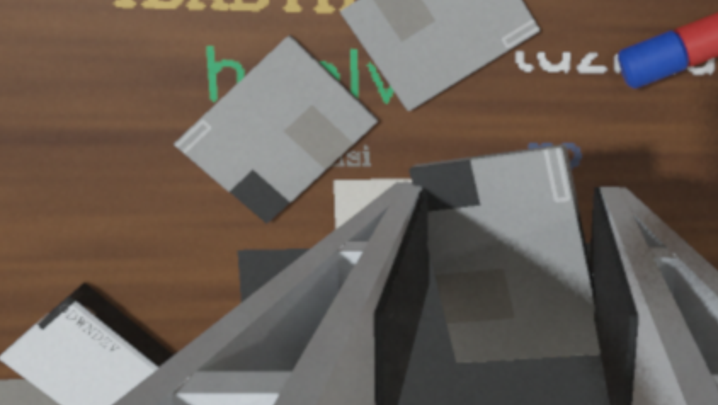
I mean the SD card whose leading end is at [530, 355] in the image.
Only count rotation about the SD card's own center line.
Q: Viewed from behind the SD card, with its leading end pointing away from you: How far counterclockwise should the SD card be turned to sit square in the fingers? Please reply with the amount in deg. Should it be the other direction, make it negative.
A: 18
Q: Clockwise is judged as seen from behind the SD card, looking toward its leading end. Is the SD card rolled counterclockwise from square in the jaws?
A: No
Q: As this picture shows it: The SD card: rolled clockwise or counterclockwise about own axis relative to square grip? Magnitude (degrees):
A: Clockwise, 18°
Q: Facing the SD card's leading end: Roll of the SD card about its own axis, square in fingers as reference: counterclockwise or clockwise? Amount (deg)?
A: Counterclockwise, 18°
